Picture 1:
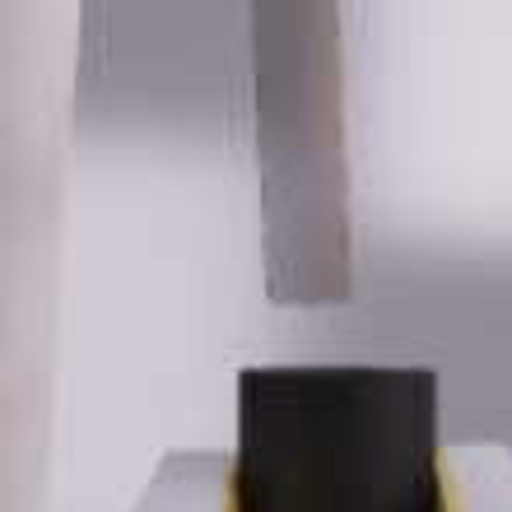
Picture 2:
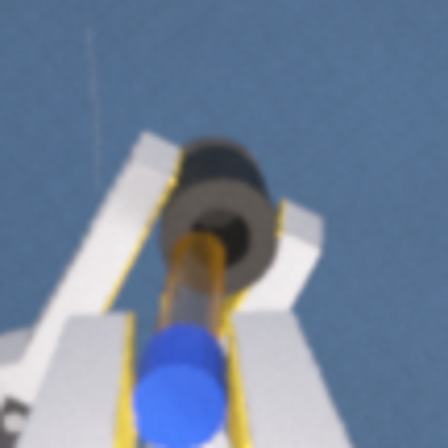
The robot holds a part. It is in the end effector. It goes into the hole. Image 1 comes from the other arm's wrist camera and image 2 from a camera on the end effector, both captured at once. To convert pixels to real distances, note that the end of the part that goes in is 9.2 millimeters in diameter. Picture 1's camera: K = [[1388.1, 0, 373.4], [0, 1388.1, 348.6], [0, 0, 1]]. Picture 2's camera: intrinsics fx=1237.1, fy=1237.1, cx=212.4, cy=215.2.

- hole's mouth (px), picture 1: (337, 368)
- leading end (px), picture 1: (308, 303)
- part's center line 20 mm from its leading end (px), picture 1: (300, 115)
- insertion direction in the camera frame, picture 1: [-0.01, 1.00, 0.01]
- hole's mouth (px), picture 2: (220, 239)
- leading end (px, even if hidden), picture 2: (197, 256)
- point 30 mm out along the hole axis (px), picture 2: (227, 291)
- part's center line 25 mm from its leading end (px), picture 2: (192, 301)
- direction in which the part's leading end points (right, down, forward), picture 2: [0.02, -0.24, 0.97]
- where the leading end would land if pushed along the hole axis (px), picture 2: (197, 245)
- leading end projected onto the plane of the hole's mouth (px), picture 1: (308, 368)
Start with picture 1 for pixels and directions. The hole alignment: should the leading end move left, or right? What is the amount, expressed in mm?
3 mm right
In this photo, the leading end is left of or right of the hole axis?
left
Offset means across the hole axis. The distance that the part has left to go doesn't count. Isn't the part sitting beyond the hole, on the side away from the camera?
No
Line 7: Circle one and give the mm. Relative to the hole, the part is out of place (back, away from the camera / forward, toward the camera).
Forward, toward the camera, 3 mm
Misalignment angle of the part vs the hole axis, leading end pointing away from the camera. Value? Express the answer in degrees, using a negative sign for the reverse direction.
+1
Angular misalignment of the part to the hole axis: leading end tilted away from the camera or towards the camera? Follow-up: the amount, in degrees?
1 degree away
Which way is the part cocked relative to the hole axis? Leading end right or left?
right
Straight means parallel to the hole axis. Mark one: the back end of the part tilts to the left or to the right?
left
